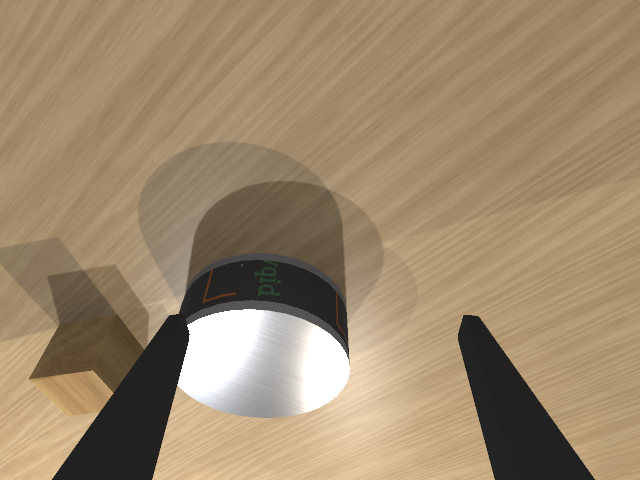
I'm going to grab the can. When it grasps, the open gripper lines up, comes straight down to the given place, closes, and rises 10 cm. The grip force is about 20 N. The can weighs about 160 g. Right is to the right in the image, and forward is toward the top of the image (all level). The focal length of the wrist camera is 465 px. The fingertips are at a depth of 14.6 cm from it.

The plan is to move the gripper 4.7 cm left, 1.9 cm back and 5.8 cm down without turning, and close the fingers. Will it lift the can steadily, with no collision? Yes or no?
No

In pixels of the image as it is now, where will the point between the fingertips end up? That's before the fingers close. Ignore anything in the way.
(216, 250)

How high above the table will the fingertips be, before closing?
1.0 cm

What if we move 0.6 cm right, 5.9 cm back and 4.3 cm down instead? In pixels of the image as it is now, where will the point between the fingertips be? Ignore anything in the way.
(335, 334)

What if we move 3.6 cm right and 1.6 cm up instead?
(450, 369)

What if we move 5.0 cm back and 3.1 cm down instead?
(323, 343)

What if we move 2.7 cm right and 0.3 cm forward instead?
(409, 318)
